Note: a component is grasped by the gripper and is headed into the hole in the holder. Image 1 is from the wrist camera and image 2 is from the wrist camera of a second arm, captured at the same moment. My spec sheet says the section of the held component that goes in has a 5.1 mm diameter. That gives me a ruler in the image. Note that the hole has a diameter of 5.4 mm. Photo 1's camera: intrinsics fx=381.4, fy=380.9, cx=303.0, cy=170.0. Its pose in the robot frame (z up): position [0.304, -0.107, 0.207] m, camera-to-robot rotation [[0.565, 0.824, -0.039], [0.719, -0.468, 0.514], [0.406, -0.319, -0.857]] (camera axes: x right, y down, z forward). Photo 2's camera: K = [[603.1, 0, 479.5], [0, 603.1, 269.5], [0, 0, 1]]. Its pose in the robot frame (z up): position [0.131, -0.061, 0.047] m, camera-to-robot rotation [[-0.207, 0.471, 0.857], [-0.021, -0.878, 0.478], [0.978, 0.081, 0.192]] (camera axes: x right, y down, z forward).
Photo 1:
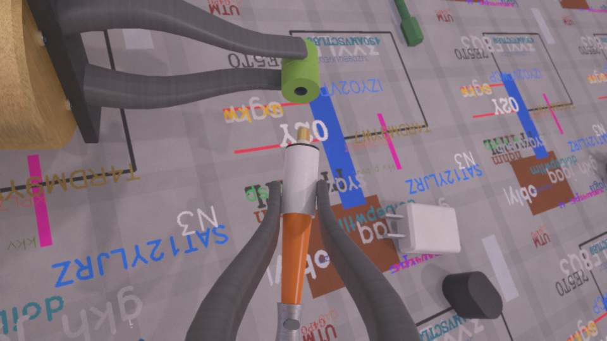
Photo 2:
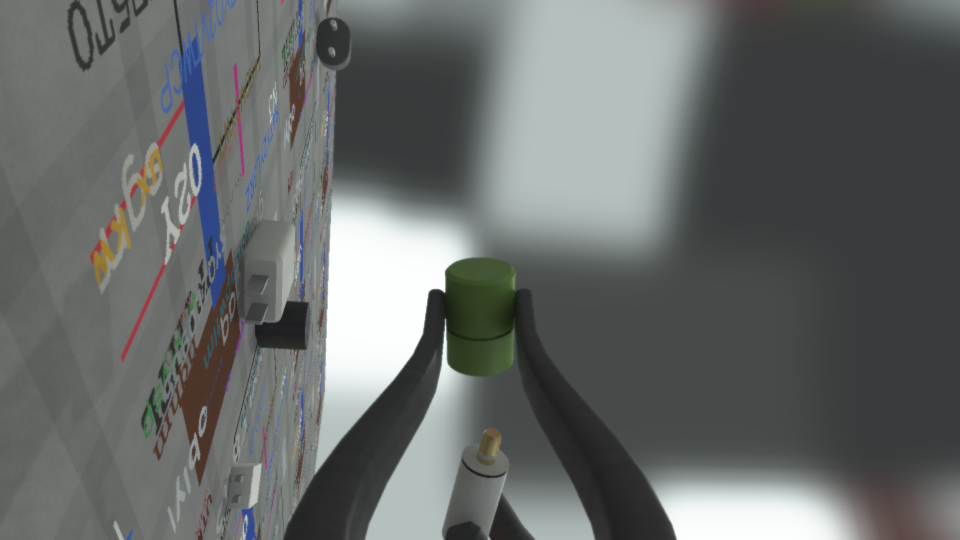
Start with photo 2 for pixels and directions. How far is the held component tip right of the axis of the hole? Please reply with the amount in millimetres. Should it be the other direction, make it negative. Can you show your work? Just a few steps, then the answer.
Tip at [493, 432], hole at [480, 358]
Gap along the axis ≈ 22.0 mm
Pushed straight in, it lands at [493, 358]
Its miss has a component of 13.9 px right
Scale that way ≈ 4.05 px/mm
Offset = 13.9 / 4.05 = 3.4 mm
=> +3.4

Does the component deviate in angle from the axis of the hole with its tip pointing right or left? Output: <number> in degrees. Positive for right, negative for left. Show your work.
Tip at [493, 432]
20 mm back along its center line: [475, 494]
If it were straight, that would be at [492, 493]
The difference has a component of 16.6 px left
At about 3.68 px/mm, that's 16.6 / 3.68 = 4.5 mm
Its back end leans asin(4.5 / 20) = 13° that way, so its tip points right
=> +13

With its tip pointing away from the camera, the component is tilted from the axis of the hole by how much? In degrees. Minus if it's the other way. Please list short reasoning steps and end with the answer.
Tip at [493, 432]
20 mm back along its center line: [475, 494]
If it were straight, that would be at [492, 493]
The difference has a component of 2.1 px towards the camera
At about 2.63 px/mm, that's 2.1 / 2.63 = 0.8 mm
Its back end leans asin(0.8 / 20) = 2° that way, so its tip points away from the camera
=> +2
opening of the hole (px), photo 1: [300, 91]
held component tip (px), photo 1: [304, 129]
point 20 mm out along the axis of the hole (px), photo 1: [301, 129]
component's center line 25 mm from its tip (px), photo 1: [299, 191]
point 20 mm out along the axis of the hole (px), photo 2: [480, 426]
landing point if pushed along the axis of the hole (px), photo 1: [302, 86]
